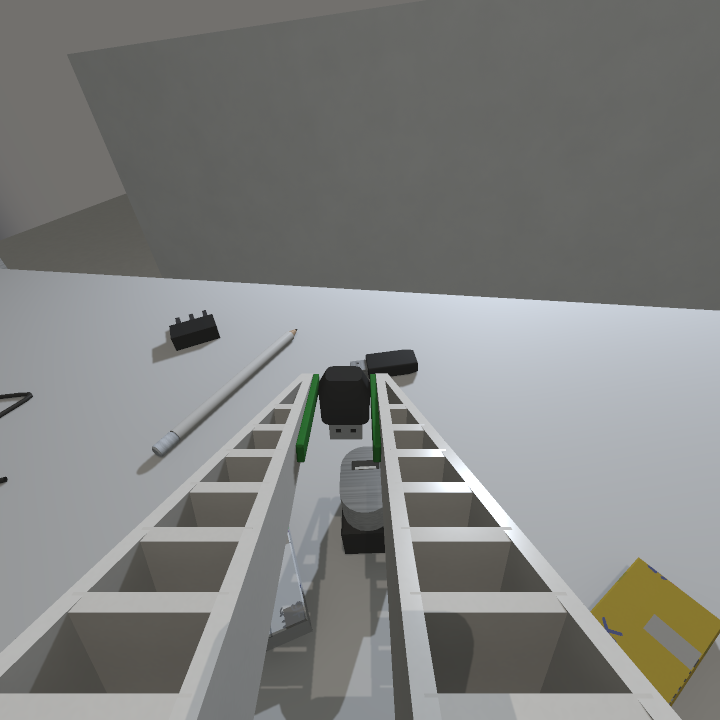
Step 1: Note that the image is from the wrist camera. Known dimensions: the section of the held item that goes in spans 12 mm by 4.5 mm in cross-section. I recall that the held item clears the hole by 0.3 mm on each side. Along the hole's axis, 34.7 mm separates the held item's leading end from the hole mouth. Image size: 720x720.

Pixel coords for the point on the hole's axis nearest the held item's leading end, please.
x=358, y=410

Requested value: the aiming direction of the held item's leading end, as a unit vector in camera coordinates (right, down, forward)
[0.00, 0.72, 0.69]

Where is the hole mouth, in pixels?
x=365, y=464

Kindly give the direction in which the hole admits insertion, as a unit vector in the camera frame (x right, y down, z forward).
[0.09, 0.79, 0.61]

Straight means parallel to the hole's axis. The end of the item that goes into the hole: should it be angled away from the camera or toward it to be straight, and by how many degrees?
Toward the camera, 7°

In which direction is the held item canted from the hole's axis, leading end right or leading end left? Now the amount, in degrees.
left, 4 degrees

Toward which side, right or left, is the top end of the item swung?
right

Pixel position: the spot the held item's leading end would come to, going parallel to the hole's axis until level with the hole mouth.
x=355, y=489

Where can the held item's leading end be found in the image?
x=346, y=434

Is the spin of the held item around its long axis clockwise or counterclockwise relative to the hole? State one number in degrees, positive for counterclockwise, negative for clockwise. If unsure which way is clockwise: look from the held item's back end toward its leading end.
0

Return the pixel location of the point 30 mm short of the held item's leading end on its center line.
x=344, y=379

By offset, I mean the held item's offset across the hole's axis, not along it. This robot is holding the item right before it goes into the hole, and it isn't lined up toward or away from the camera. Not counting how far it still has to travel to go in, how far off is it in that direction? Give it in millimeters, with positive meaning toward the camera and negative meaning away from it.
+12 mm

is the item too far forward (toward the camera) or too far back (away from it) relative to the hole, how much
too far forward, 12 mm
